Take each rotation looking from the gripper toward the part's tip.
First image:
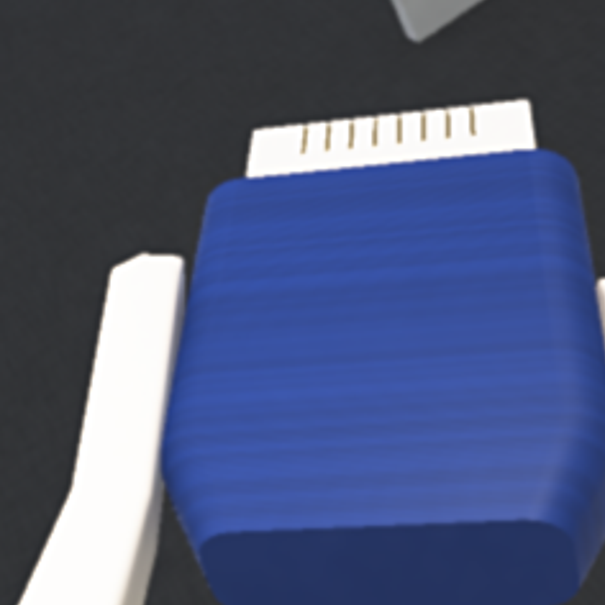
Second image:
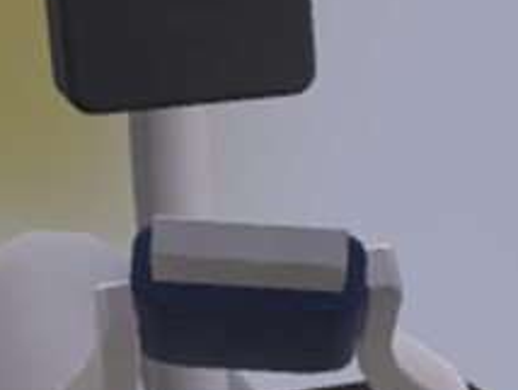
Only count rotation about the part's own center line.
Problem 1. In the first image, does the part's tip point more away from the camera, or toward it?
Away

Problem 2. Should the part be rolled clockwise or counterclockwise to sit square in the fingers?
Clockwise

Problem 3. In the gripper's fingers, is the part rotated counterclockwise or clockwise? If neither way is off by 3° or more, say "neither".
Counterclockwise
